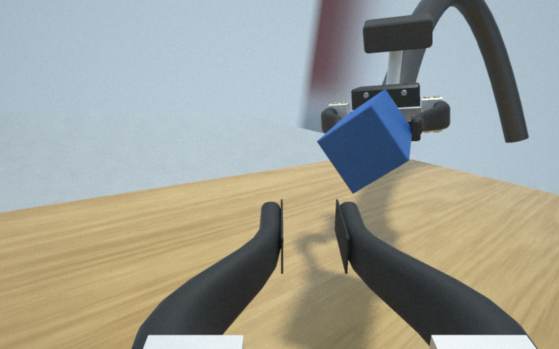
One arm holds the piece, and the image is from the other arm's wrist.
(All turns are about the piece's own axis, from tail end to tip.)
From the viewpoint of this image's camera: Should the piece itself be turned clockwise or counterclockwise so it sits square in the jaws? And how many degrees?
Clockwise, 31 degrees
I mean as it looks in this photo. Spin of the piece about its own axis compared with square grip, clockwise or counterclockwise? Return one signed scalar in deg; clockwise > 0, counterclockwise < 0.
-31
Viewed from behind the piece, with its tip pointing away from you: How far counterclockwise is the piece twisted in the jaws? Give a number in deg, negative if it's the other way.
-31
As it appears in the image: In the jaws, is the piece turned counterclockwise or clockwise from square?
Counterclockwise
